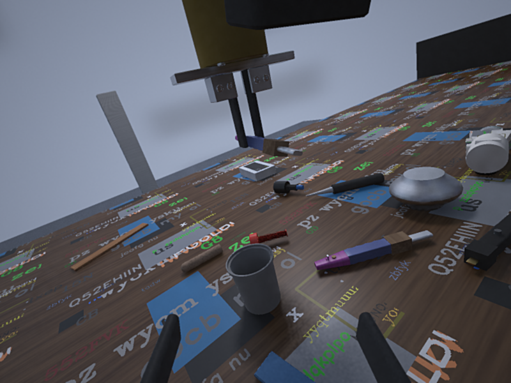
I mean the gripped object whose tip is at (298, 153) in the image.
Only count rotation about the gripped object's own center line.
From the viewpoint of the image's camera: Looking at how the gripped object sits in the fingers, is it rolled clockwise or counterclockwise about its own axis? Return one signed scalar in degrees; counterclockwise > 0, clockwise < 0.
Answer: -18.9
